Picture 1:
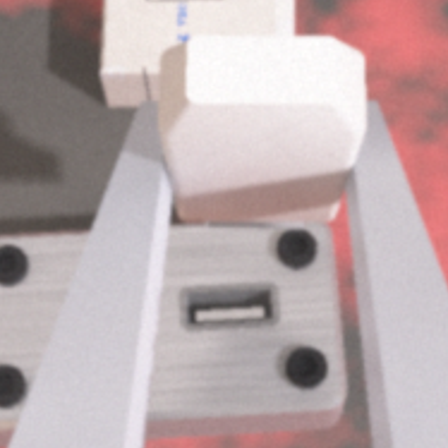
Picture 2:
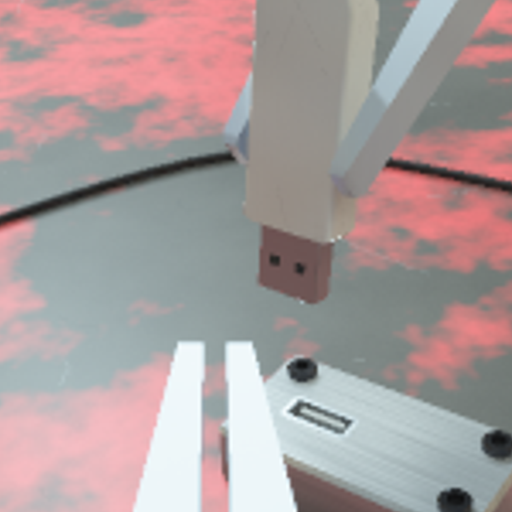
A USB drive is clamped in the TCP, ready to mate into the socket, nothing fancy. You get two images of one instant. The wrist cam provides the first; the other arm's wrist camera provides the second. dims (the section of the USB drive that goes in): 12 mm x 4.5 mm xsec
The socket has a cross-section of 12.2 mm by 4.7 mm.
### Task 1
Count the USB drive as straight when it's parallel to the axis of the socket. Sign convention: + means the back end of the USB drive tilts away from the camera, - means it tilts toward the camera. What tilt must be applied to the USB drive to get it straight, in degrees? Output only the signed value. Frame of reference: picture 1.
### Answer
+10

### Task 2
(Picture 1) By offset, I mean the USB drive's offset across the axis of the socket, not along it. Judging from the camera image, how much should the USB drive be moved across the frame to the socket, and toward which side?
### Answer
4 mm toward the left

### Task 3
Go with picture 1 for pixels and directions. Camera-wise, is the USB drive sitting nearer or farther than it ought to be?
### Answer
farther

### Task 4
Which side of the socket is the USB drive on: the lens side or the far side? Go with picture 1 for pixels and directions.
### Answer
the far side

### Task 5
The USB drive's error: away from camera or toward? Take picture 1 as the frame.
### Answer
Away from the camera.

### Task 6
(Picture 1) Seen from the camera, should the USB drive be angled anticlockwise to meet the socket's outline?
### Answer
Yes

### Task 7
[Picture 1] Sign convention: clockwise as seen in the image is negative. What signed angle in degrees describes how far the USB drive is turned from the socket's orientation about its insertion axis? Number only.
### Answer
-3

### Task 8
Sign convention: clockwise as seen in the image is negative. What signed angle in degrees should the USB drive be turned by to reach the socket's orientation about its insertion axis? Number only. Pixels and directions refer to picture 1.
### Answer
3
